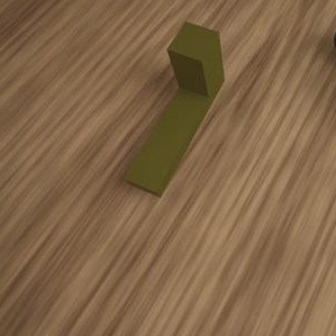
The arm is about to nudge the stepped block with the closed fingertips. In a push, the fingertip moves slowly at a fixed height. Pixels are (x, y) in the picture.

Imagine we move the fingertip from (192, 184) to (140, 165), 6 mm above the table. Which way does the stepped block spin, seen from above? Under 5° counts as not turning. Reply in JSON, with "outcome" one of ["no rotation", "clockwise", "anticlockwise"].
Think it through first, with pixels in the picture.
In the picture, it goes mostly left.
The center of mass is at (187, 96). Projected to the push's height, it's at (190, 106).
The push's line passes below the center of mass.
Pushing left, below the center of mass, turns it clockwise.
Answer: {"outcome": "clockwise"}
